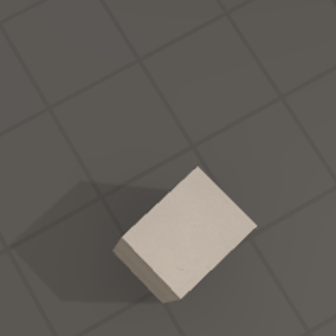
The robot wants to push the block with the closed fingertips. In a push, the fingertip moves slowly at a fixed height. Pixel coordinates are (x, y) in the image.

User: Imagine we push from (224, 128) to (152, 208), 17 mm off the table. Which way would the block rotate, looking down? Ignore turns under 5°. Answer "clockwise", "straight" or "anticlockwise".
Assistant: anticlockwise
